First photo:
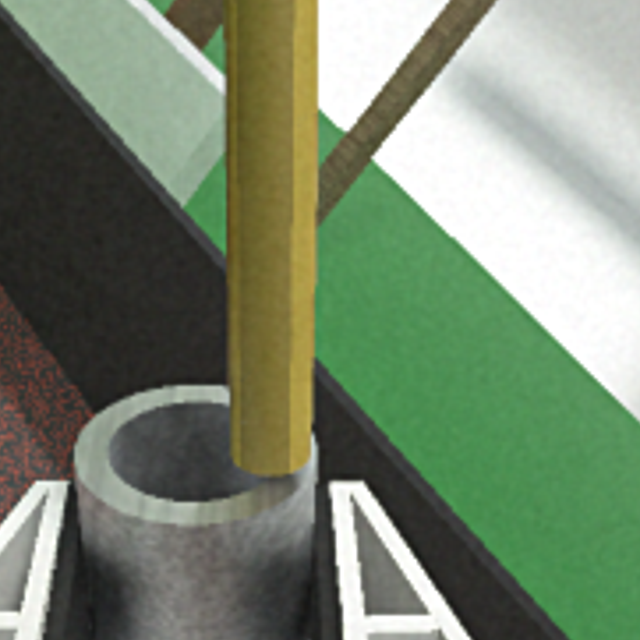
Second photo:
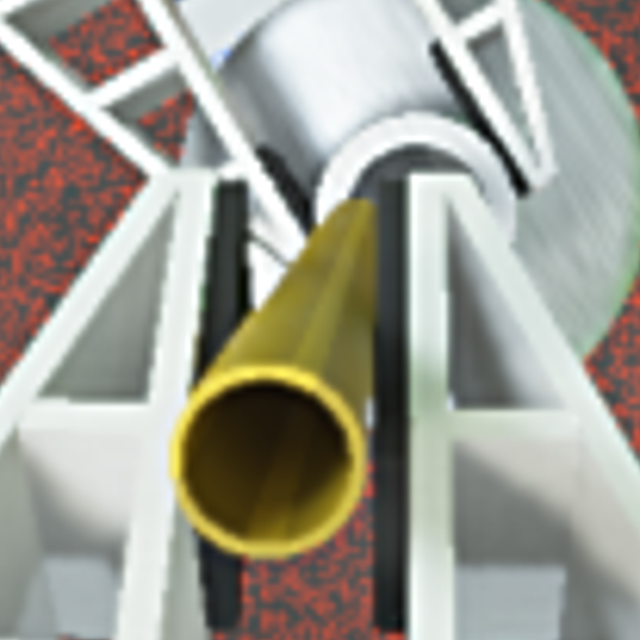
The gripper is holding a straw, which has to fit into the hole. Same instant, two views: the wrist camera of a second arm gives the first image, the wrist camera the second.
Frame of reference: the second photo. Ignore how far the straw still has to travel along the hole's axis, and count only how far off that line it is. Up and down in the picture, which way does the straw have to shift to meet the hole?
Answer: Up
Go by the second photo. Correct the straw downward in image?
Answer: No
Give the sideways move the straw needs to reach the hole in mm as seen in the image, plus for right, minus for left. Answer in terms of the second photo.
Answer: +7.0 mm
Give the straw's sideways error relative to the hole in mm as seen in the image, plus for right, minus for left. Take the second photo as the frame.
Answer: -7.0 mm
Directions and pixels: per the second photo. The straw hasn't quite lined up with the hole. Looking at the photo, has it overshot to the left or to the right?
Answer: It has overshot to the left.
